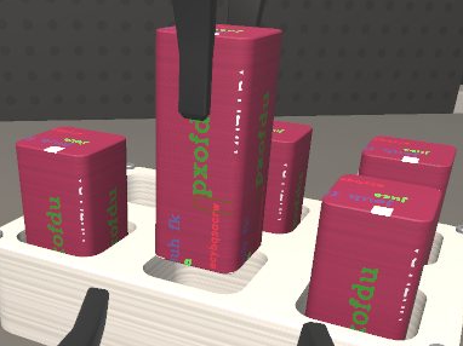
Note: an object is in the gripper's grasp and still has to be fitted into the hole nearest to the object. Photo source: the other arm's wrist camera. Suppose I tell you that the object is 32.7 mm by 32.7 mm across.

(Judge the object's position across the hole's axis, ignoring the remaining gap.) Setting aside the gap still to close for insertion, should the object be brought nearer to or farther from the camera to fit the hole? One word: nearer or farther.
nearer
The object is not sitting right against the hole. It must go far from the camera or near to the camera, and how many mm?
Near to the camera, by 2.2 mm.
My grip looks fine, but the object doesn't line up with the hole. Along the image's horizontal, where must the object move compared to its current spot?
To the left of it.
